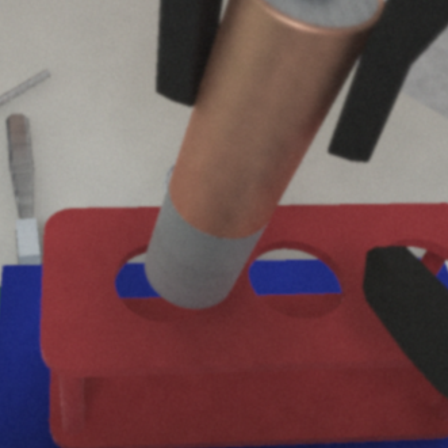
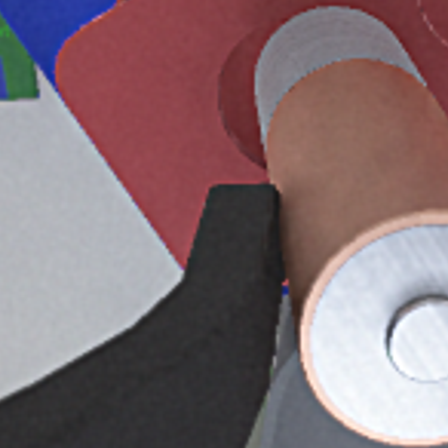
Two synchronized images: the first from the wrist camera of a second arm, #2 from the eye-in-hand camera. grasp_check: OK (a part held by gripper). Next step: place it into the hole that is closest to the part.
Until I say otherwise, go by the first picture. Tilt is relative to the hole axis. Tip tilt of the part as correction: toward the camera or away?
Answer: As correction, the tip should be tilted 3.7° toward the camera.
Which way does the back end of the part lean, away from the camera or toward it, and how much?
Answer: Toward the camera, 3.7 degrees.
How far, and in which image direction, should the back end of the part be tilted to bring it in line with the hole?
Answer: 7.4° to the left
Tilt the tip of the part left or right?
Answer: Right
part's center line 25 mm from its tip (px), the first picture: (223, 191)
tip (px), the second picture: (332, 82)
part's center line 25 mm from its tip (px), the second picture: (358, 151)
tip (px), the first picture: (189, 269)
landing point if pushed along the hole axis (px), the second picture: (333, 76)
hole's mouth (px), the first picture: (163, 280)
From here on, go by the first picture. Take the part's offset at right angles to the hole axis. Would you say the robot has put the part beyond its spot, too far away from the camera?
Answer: Yes
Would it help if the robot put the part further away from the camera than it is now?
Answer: No
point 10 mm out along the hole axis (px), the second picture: (294, 122)
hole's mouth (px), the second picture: (300, 99)
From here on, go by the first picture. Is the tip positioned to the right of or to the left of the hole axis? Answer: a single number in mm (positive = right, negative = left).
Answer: +4.7
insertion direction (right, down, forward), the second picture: [-0.01, -0.31, 0.95]
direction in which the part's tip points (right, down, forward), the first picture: [-0.16, 0.56, 0.81]
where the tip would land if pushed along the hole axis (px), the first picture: (187, 278)
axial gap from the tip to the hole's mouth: 3.1 mm
